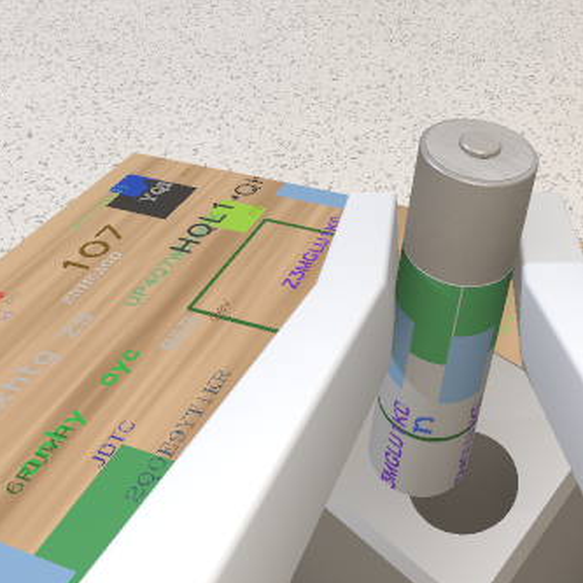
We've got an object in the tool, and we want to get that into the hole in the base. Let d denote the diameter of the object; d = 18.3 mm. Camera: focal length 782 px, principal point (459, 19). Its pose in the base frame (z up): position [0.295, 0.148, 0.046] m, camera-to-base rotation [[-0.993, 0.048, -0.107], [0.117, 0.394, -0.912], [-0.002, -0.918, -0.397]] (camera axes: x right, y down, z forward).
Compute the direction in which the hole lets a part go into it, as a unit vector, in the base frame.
[0.00, 0.00, -1.00]

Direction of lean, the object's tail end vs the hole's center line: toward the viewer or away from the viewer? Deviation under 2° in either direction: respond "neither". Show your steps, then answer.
If it were straight, the object would be seen about 38° from end-on
It's seen about 39° from end-on
Its tail end leans 39 - 38 = 1° away from the viewer, so its tip points toward the viewer
Answer: neither

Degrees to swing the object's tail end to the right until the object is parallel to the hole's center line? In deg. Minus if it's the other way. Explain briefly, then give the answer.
Tip at (418, 450)
50 mm back along its center line: (463, 228)
If it were straight, that would be at (411, 228)
The difference has a component of 52.2 px to the right
At about 6.35 px/mm, that's 52.2 / 6.35 = 8.2 mm
Its tail end leans asin(8.2 / 50) = 9° that way, so its tip points to the left
Answer: -9

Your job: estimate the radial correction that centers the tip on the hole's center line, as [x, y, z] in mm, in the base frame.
[-7.7, 3.9, 0.0]

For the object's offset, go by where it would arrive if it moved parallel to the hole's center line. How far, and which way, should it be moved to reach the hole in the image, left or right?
8.0 mm right

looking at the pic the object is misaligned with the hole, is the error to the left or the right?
to the left

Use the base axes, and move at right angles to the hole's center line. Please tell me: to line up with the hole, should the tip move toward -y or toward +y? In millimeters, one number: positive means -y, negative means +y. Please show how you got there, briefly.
Move to the right ≈ 8.0 mm, along [-1.00, 0.08, 0.00]
Move away from the viewer ≈ -3.2 mm, along [-0.08, -1.00, 0.00]
y: 8.0 × 0.08 + -3.2 × -1.0 = 3.8 mm
Answer: -3.8

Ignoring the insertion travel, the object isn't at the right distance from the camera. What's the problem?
It's too far from the camera.

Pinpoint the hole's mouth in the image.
(463, 479)

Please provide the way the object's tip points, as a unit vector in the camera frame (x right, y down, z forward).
[-0.16, 0.91, 0.38]

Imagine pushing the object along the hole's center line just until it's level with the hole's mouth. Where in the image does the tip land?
(418, 464)
